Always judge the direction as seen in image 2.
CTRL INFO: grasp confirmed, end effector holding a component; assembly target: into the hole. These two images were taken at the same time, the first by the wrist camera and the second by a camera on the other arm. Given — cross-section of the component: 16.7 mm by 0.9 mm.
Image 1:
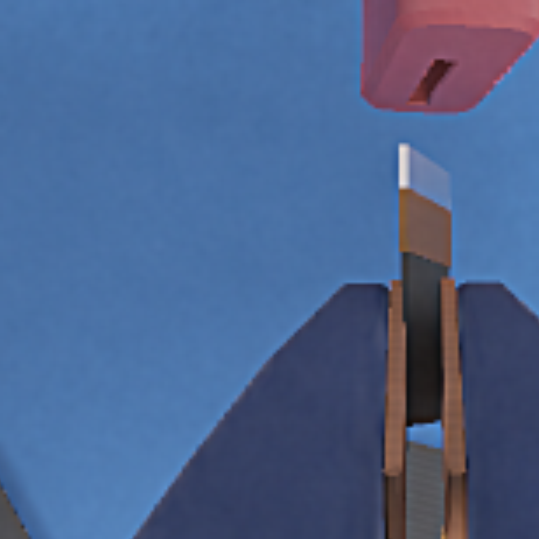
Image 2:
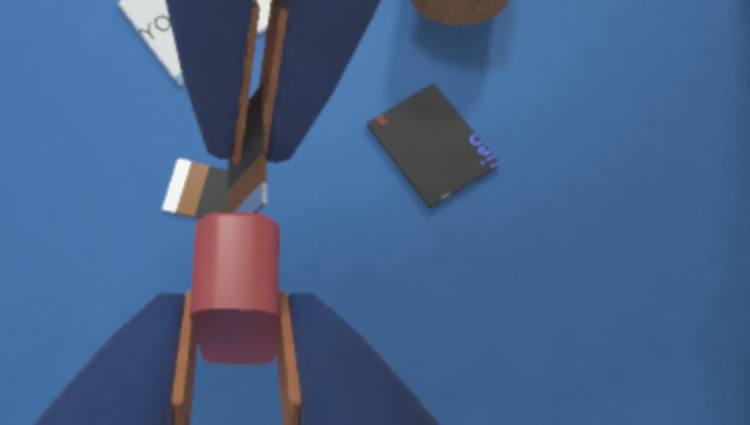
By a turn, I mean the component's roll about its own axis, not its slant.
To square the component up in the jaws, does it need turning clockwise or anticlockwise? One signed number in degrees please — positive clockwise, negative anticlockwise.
-15.0

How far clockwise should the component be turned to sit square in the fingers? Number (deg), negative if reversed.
-15.0
